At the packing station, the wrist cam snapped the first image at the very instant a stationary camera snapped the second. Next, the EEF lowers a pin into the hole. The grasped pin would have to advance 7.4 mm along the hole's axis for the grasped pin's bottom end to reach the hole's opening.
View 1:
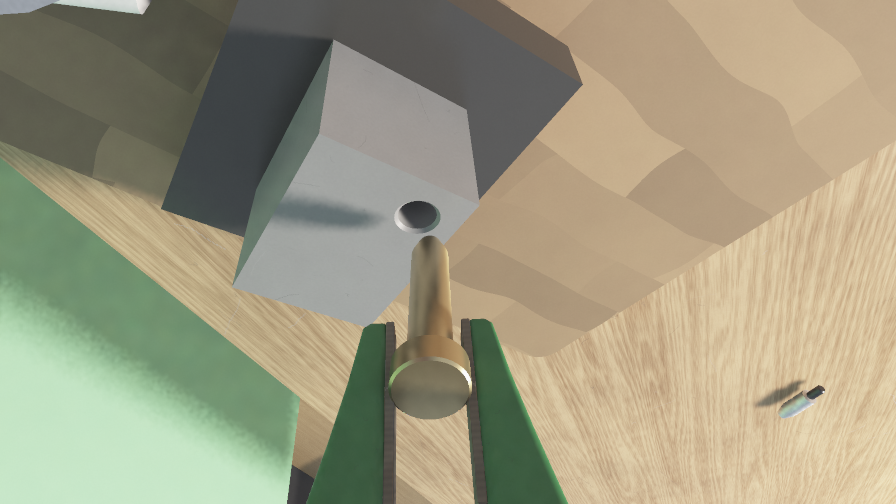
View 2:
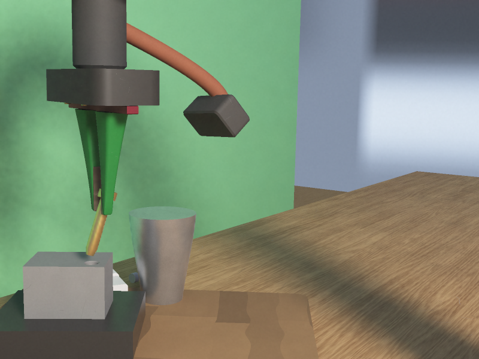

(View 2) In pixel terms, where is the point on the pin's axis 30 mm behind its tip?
(100, 218)
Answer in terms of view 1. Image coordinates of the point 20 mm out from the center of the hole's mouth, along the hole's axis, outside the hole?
(419, 277)
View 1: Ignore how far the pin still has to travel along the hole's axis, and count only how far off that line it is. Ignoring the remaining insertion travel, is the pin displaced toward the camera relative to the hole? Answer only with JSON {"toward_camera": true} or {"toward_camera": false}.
{"toward_camera": false}
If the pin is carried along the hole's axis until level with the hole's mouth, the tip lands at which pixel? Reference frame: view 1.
(428, 225)
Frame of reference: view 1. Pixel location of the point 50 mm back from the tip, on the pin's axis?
(430, 381)
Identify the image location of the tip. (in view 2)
(89, 255)
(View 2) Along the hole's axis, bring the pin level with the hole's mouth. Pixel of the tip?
(89, 264)
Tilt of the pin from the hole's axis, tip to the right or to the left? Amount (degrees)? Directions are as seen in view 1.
Right, 2 degrees
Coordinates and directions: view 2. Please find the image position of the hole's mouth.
(91, 262)
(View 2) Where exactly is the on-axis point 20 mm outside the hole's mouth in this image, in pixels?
(91, 238)
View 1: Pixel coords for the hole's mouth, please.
(417, 217)
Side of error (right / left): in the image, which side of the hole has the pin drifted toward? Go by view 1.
Right
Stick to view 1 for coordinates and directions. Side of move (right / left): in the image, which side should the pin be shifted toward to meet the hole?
Left
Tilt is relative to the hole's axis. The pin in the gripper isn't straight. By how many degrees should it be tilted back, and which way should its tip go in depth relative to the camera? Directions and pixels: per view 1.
19°, tip toward the camera
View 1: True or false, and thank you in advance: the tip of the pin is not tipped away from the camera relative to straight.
False
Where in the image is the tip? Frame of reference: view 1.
(429, 245)
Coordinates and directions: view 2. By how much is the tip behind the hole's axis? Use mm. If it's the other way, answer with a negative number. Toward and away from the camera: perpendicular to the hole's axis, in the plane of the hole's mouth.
-3.7
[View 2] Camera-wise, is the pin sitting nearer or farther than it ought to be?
nearer
